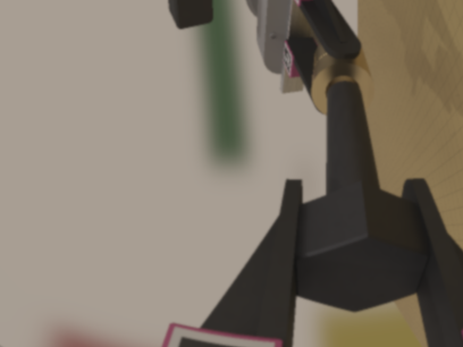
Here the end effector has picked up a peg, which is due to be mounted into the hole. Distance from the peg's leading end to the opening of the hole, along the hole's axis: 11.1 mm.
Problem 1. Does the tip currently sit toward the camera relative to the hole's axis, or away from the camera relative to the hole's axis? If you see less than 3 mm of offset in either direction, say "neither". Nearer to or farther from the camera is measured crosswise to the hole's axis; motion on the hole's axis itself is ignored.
toward
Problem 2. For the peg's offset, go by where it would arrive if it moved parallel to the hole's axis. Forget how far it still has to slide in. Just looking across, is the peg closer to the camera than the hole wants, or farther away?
closer
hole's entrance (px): (343, 92)
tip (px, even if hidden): (344, 95)
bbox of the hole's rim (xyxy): [325, 76, 360, 107]
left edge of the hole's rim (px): (325, 94)
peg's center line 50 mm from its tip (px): (351, 171)
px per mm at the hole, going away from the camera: 2.0
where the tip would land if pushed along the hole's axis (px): (343, 83)
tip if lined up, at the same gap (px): (344, 103)
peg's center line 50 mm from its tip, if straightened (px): (352, 171)
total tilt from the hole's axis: 0 deg
